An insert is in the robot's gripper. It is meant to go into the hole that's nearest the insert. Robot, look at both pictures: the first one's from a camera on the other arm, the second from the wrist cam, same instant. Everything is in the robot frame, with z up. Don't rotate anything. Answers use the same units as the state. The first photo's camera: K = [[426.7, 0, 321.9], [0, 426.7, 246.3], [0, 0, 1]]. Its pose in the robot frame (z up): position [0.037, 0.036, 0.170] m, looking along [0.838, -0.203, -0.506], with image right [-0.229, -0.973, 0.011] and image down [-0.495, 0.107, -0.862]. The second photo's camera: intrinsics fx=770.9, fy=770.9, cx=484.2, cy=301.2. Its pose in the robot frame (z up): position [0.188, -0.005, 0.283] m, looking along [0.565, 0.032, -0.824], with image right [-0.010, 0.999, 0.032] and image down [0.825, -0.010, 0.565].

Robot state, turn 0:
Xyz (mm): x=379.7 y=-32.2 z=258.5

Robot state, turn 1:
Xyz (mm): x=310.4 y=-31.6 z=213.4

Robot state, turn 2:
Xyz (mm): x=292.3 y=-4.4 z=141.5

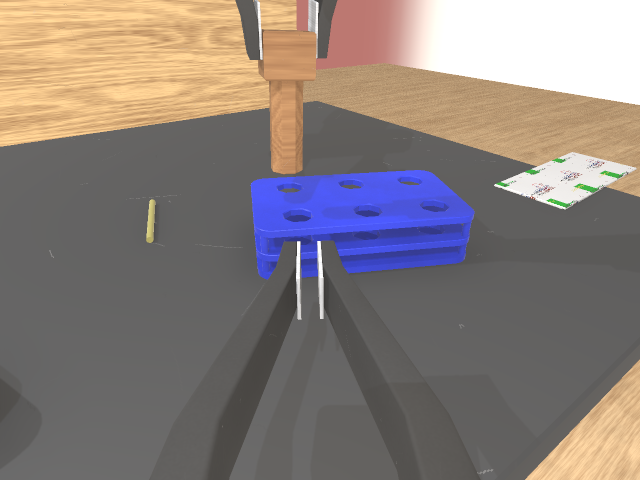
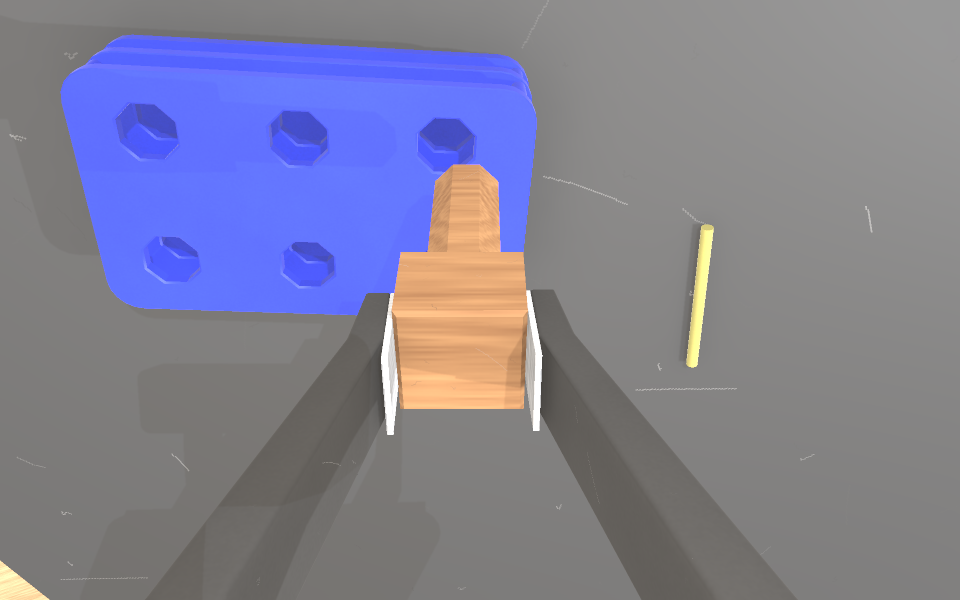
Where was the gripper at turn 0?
x=379.7 y=-32.2 z=258.5
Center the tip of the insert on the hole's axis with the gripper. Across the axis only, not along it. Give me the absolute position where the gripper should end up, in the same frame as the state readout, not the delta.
x=291.5 y=-10.9 z=141.5
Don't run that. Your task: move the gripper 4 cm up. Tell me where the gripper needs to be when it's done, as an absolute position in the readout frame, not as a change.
x=292.3 y=-4.4 z=181.5
